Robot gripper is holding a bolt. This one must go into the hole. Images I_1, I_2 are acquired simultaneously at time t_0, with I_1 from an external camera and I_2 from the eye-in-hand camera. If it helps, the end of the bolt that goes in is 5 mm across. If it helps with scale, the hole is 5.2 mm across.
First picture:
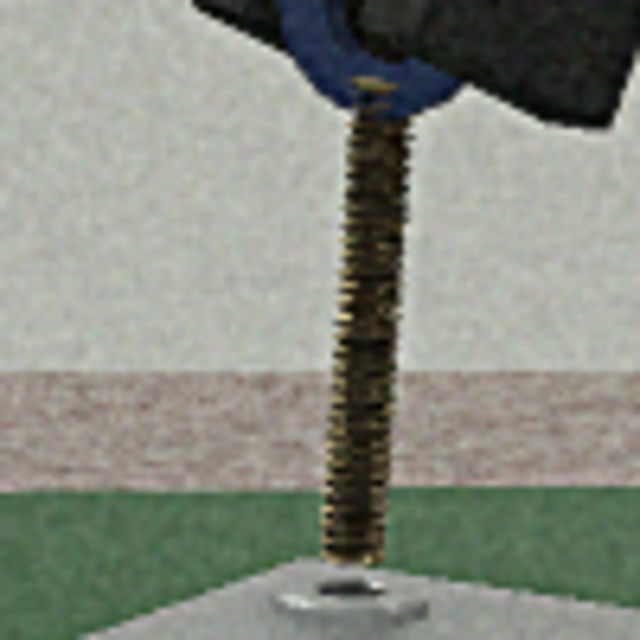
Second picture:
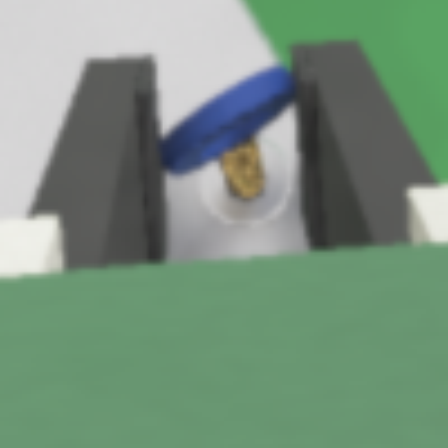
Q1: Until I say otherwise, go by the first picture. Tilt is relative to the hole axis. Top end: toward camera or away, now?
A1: toward
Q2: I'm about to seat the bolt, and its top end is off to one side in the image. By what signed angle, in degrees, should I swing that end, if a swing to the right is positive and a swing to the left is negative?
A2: -1.6°
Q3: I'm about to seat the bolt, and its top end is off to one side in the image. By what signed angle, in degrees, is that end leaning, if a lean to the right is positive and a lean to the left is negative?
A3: 1.6°
